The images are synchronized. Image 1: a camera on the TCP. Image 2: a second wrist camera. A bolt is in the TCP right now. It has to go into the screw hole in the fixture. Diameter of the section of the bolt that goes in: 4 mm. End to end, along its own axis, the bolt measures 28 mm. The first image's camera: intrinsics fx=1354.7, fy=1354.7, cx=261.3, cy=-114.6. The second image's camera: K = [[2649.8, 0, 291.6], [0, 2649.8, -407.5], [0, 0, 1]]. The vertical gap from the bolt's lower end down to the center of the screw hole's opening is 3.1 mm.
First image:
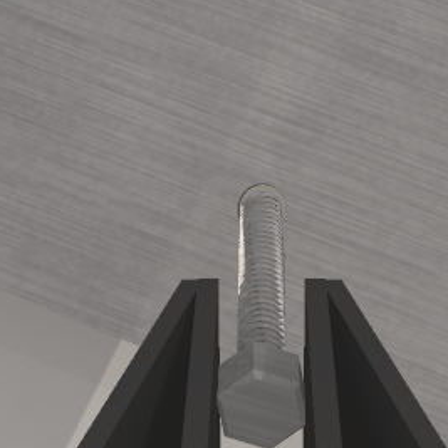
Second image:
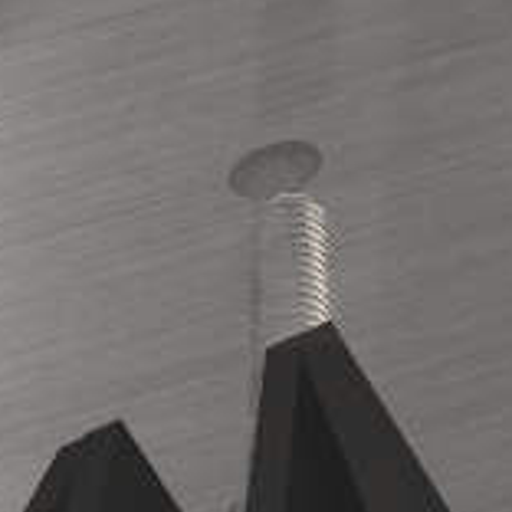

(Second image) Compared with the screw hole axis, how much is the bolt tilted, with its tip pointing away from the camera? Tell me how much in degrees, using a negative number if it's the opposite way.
+30
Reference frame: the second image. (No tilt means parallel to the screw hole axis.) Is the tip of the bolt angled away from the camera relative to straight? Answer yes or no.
yes
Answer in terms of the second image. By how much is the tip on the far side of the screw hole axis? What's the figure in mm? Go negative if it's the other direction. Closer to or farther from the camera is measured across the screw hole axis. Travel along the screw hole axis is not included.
0.0
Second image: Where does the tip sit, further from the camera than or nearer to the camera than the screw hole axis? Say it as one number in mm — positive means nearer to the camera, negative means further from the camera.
0.0
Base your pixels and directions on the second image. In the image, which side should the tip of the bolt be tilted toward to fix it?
Left
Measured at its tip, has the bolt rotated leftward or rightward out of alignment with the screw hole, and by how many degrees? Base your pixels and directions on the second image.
Rightward, 9°
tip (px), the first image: [261, 208]
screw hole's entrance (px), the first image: [262, 208]
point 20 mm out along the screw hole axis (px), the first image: [258, 209]
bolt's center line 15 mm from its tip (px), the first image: [261, 305]
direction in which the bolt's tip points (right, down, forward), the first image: [0.00, -0.30, 0.95]
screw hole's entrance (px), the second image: [275, 170]
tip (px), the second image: [292, 225]
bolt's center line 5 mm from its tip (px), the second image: [292, 283]
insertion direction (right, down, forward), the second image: [-0.26, -0.68, 0.68]
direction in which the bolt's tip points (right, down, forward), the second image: [0.00, -0.30, 0.95]
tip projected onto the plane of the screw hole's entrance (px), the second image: [275, 170]
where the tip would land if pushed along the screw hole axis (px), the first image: [262, 208]
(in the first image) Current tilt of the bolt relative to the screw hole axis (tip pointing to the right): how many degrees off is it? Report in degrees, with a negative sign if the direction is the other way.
-1
